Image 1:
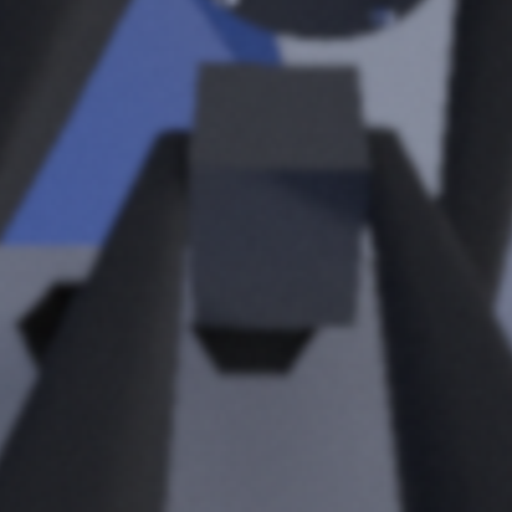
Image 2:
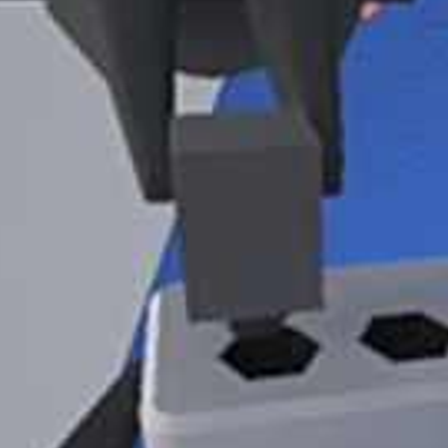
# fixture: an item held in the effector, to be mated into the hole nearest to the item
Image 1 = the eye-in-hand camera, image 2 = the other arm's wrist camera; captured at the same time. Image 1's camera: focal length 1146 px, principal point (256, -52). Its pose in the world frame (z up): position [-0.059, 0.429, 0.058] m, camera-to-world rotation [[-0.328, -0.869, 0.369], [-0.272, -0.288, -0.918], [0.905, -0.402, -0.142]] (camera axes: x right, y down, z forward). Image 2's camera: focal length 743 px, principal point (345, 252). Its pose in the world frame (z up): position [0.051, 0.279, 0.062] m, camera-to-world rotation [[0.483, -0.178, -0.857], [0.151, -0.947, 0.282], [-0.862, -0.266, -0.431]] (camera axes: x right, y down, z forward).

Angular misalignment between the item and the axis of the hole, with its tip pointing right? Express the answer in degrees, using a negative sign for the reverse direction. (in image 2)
0

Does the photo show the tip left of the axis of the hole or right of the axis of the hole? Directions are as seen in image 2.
left

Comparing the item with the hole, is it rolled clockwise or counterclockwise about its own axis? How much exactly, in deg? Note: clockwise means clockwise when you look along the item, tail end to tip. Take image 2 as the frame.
0 deg

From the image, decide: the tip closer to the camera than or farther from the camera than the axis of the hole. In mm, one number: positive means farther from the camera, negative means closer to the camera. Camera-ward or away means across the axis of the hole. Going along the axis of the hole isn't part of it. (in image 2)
0.3

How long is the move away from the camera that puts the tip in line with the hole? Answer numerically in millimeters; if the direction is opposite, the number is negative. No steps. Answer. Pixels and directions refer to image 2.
-0.3

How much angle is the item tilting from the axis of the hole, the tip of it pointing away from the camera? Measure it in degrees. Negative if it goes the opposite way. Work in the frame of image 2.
1
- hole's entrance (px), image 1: (253, 328)
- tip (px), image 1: (271, 302)
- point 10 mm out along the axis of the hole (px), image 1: (255, 268)
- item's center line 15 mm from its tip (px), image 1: (275, 206)
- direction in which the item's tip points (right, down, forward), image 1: [-0.02, 0.85, 0.53]
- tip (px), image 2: (254, 321)
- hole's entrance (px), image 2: (270, 351)
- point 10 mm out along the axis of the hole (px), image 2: (266, 290)
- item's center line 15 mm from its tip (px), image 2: (247, 223)
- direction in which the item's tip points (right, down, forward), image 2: [0.00, 0.90, 0.44]
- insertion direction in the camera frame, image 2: [0.01, 0.90, 0.44]
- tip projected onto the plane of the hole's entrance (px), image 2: (256, 351)
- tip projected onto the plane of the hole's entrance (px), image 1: (270, 331)

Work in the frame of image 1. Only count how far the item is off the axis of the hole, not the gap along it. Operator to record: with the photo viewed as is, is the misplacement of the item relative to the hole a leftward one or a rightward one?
Rightward

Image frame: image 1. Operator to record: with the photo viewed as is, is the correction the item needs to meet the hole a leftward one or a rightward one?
Leftward
